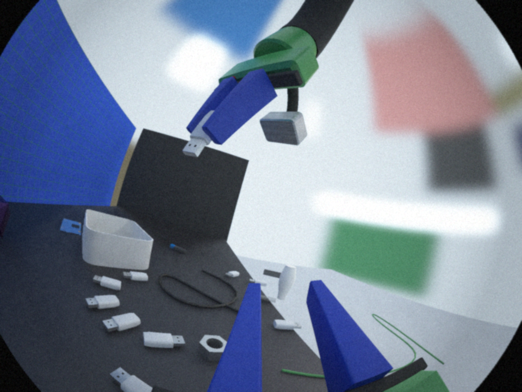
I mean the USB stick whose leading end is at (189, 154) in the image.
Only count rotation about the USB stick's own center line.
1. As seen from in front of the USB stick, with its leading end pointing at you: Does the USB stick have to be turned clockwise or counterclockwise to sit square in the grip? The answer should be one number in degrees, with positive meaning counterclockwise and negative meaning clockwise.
16.6

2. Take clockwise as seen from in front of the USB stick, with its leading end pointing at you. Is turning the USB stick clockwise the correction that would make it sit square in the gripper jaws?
No
